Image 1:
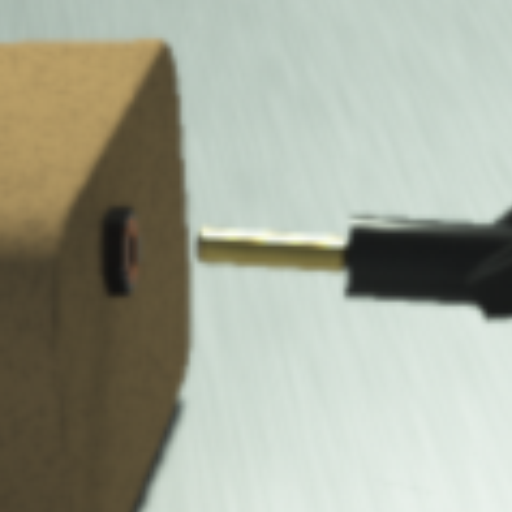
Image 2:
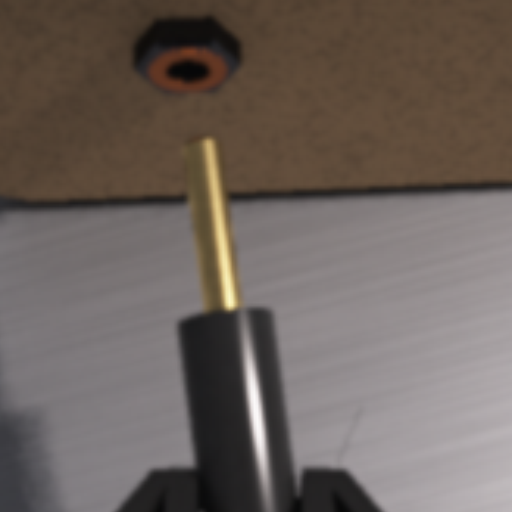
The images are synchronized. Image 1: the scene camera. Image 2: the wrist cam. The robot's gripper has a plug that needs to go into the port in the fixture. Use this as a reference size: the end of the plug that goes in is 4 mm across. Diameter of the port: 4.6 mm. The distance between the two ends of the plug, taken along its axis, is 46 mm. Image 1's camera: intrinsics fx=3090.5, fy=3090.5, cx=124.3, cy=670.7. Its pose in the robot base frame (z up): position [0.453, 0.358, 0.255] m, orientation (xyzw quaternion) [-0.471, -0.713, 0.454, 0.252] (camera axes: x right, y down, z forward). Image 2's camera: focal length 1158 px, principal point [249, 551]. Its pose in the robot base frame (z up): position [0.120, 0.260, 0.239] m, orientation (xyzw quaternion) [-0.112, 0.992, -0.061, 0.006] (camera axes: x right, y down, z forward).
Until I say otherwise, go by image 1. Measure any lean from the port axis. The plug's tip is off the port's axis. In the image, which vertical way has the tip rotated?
Up
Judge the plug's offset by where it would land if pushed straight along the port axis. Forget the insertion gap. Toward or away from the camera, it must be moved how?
Toward the camera
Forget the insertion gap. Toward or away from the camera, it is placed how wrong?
Too far away from the camera
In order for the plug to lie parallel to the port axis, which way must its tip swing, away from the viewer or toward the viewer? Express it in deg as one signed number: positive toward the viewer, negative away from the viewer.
-7
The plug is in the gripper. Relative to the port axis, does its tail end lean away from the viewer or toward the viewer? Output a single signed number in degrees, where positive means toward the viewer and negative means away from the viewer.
-7
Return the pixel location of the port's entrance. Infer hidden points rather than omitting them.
[132, 251]
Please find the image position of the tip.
[196, 246]
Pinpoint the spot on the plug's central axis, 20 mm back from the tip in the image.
[364, 257]
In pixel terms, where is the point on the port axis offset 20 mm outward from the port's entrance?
[298, 250]
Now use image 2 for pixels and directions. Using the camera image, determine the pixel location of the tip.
[201, 141]
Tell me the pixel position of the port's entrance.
[188, 71]
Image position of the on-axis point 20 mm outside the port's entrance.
[195, 261]
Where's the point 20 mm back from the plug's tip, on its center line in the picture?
[227, 339]
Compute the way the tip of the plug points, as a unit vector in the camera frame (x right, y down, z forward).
[-0.13, -0.99, 0.01]
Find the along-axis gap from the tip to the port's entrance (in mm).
7.6
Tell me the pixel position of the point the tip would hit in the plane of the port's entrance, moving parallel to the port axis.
[198, 69]
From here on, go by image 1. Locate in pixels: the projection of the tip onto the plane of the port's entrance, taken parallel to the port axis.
[133, 246]
